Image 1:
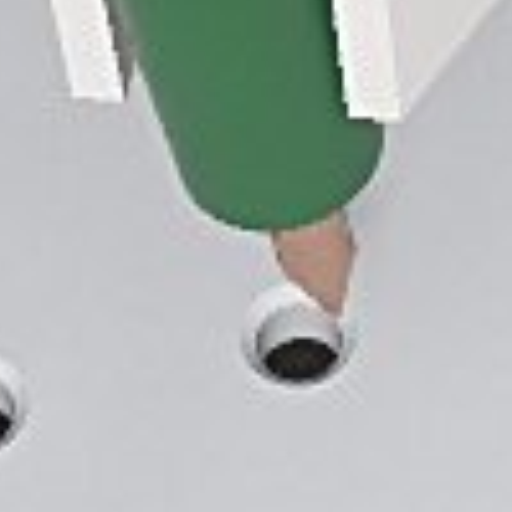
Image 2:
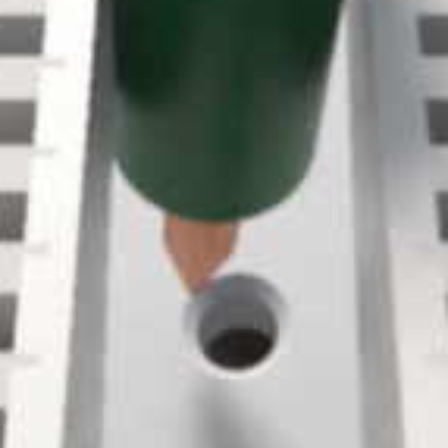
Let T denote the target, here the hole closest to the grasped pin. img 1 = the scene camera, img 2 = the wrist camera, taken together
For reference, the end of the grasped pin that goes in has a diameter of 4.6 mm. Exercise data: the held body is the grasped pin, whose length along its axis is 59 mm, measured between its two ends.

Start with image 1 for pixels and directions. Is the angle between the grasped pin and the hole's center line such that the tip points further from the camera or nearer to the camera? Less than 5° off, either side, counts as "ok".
ok
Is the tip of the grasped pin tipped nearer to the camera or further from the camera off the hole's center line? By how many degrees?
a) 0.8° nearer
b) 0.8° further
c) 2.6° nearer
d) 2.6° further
c
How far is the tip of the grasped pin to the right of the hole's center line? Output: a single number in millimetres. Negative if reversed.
+2.4
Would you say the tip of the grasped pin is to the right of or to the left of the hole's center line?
Right
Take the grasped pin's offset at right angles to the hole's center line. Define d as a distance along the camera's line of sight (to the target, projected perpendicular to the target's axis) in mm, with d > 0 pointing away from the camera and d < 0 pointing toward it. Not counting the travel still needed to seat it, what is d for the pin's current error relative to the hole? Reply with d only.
-0.9
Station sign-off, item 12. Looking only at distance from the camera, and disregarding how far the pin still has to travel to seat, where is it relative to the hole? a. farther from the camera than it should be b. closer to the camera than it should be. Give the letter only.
b
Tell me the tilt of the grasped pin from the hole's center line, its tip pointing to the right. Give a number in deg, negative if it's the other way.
+7.6
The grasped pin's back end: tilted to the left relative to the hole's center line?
Yes
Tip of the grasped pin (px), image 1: [336, 313]
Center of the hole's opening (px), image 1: [298, 334]
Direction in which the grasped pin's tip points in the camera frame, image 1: [0.14, 0.63, 0.77]
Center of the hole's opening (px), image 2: [236, 324]
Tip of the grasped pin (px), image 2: [192, 291]
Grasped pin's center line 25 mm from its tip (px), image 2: [220, 65]
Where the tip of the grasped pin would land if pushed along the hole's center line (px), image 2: [197, 321]
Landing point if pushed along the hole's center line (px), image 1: [338, 343]
